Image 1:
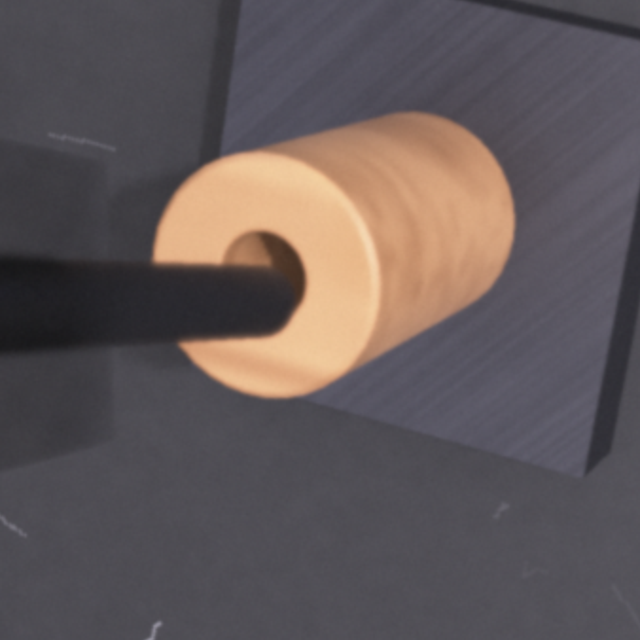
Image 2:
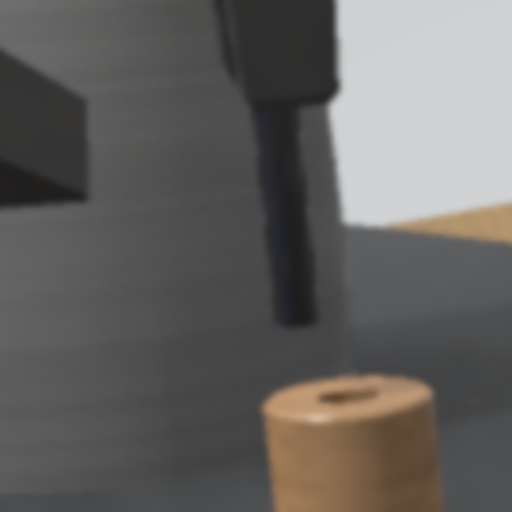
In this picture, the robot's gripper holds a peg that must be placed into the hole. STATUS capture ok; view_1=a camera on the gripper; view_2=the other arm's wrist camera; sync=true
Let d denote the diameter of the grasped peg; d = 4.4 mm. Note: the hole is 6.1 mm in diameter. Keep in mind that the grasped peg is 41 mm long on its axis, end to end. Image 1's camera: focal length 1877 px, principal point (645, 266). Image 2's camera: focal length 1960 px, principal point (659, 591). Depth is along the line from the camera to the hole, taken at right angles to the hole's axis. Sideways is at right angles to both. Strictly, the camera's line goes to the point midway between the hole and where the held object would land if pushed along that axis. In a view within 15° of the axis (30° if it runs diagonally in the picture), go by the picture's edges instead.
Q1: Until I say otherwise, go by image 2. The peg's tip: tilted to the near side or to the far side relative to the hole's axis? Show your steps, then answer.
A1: If it were straight, the peg would be seen about 79° from end-on
It's seen about 68° from end-on
Its tail end leans 79 - 68 = 11° to the near side, so its tip points to the far side
Answer: Far side

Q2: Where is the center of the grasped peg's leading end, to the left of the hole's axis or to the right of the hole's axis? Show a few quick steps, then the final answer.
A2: Tip at (297, 319), hole at (348, 395)
Gap along the axis ≈ 7.9 mm
Pushed straight in, it lands at (306, 400)
Its miss has a component of 42.1 px left
Scale that way ≈ 10.51 px/mm
Offset = 42.1 / 10.51 = 4.0 mm
Answer: Left

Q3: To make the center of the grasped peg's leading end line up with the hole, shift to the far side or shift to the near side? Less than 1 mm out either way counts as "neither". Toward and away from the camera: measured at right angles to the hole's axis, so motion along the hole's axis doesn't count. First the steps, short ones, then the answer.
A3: Image 2: tip at (297, 319), hole at (348, 395)
Image 1: tip at (261, 301), hole at (261, 277)
Let g be the gap along the axis, d the offset away from image 2's camera, and s the offset to the right in image 2
s ≈ -4.0 mm
In image 2 it looks 7.6 mm out along the axis: 0.97 g + 0.23 d = 7.6
In image 1 it looks 1.3 mm across the axis (down is positive): 0.89 d - 0.46 s = 1.3
Solving: g = 8.0 mm, d = -0.6 mm
Answer: neither
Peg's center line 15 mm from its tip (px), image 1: (133, 303)
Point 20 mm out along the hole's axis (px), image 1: (93, 345)
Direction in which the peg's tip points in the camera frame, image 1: [0.25, 0.01, 0.97]
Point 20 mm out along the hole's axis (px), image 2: (326, 188)
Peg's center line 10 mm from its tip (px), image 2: (286, 218)
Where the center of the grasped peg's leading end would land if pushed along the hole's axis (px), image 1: (318, 277)

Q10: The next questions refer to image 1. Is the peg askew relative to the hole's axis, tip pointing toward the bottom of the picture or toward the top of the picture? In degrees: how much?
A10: Down, 10 degrees

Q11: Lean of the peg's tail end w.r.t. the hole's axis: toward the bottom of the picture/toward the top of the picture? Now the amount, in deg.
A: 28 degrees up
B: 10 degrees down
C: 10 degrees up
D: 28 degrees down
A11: C

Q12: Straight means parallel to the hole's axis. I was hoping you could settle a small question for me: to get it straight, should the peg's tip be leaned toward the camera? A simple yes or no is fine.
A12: Yes
